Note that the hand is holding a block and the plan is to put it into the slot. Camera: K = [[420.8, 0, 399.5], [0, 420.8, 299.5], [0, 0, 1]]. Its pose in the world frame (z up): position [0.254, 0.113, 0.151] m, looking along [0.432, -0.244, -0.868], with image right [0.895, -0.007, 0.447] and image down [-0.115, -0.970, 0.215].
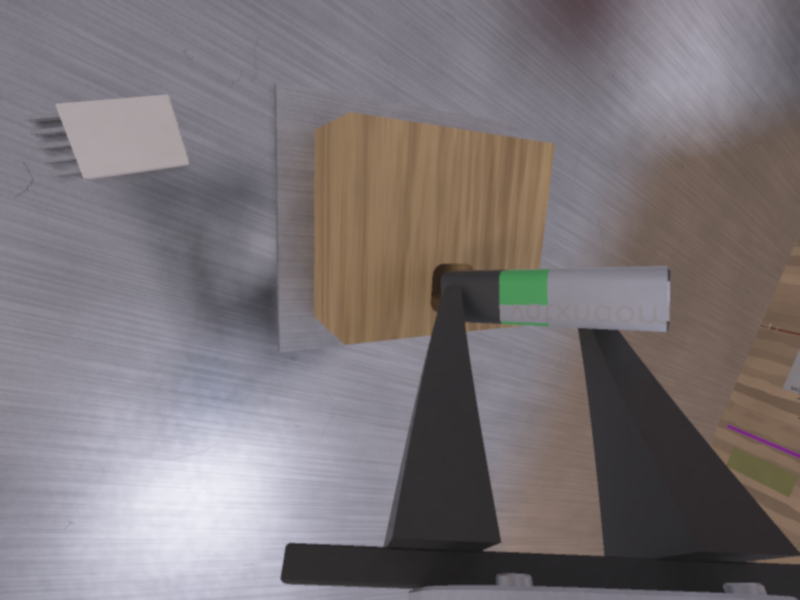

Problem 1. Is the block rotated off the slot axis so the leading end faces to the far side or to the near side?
Near side

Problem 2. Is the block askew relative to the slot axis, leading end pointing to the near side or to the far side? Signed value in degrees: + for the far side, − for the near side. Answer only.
-29

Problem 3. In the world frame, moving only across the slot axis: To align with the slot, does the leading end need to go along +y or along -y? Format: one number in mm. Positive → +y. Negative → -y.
-1

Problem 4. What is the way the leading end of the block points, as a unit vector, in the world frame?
[-0.54, -0.10, -0.84]

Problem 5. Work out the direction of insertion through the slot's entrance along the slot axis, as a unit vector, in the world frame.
[0.00, 0.00, -1.00]

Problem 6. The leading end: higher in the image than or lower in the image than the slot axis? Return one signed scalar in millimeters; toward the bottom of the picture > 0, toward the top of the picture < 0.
2

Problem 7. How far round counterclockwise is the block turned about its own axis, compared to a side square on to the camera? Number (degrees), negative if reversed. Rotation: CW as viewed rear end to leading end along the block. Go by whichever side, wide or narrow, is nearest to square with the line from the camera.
6

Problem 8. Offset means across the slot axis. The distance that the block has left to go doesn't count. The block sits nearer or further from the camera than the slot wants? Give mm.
Nearer, 8 mm.

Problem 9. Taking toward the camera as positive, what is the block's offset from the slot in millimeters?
8 mm

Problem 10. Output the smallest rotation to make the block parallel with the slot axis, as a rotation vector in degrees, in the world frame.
[6, -33, 0]

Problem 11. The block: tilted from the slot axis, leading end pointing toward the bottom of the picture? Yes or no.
Yes

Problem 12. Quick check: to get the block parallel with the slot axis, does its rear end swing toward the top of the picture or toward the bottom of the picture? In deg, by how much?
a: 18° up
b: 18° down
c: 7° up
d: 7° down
b
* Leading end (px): [450, 295]
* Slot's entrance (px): [452, 287]
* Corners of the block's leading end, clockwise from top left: [440, 274], [459, 271], [460, 314], [441, 320]
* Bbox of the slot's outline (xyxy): [429, 263, 474, 313]
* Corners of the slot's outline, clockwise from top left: [433, 263], [474, 263], [470, 310], [429, 313]
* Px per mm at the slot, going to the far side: 2.5
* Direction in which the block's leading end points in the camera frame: [-0.85, -0.02, 0.52]
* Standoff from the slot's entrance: 11 mm
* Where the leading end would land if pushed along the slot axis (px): [431, 288]
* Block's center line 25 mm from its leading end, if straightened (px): [506, 316]
